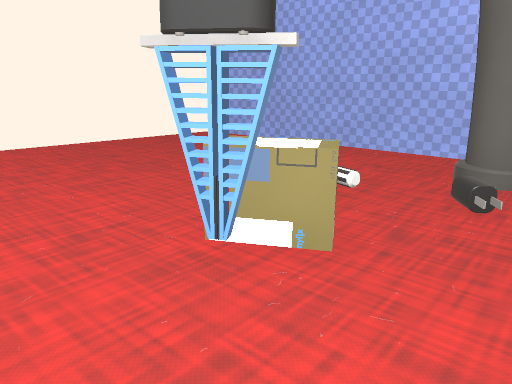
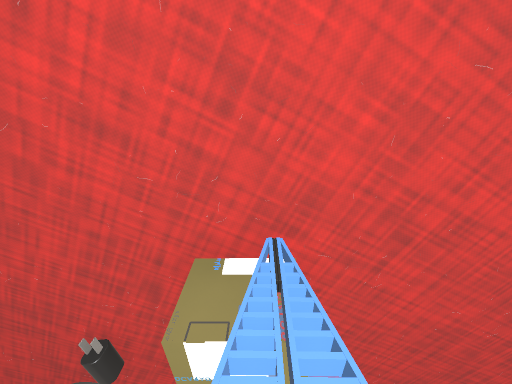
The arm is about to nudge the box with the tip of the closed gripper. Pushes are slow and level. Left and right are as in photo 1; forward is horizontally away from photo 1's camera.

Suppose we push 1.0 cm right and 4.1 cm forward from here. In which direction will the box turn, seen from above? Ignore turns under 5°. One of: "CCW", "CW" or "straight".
CW
